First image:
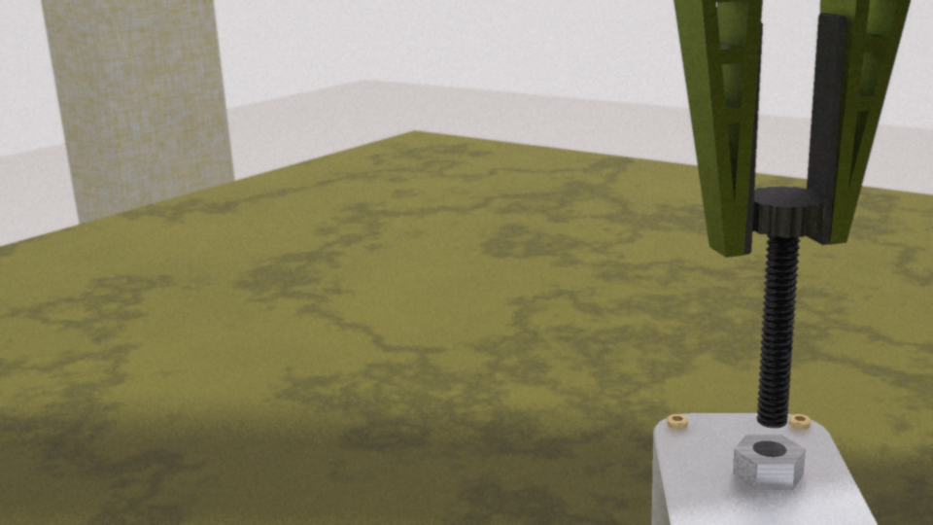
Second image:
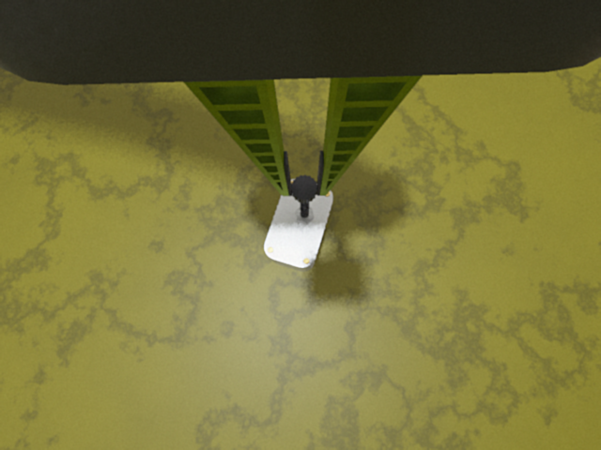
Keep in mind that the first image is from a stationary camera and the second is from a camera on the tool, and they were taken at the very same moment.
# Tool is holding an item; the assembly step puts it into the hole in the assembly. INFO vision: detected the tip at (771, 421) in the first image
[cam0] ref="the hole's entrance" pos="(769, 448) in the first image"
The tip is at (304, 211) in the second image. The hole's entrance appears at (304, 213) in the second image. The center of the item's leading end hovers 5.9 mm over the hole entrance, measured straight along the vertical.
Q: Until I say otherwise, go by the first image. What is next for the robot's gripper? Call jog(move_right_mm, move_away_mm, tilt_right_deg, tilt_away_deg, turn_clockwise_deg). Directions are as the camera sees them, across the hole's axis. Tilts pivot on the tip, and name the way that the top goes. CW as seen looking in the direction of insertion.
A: jog(-0.1, -0.2, 0, 0, 0)
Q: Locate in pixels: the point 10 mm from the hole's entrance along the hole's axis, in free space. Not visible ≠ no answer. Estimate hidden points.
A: (772, 402)
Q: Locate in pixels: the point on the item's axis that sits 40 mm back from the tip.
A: (784, 224)
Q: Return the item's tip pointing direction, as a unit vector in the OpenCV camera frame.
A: [0.04, 0.94, 0.32]
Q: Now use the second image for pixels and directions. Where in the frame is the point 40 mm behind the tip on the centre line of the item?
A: (304, 190)
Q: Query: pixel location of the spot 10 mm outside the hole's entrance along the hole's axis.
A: (304, 209)
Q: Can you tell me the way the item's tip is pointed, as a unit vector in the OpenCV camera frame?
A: [0.02, 0.23, 0.97]
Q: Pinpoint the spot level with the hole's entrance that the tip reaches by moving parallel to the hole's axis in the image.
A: (304, 213)
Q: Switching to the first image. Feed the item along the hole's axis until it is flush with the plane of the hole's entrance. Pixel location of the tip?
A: (770, 448)
